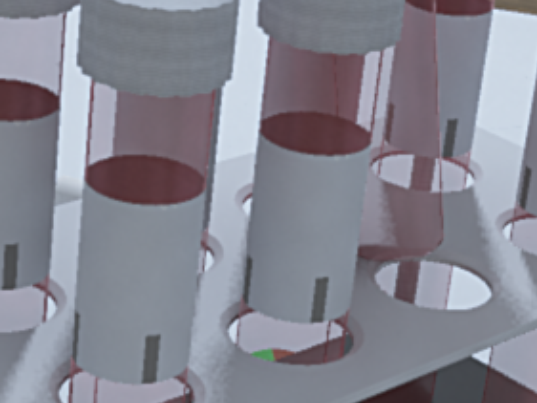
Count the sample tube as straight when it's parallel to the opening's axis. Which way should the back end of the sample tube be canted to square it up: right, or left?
It should be canted right.
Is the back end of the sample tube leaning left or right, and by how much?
Left, 10°
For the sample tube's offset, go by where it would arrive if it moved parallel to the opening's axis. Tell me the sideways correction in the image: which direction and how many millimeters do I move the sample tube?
Right, 8.2 mm
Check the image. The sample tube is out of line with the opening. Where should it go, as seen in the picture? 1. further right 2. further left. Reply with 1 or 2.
1
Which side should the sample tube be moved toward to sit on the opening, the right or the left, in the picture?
right
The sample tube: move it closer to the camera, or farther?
Closer
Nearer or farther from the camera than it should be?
farther
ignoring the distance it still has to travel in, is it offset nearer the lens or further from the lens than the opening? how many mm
further from the lens, 5.8 mm
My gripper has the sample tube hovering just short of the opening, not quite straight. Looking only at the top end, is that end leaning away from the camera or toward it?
Toward the camera.
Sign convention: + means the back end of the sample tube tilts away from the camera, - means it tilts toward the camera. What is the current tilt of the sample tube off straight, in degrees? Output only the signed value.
-2
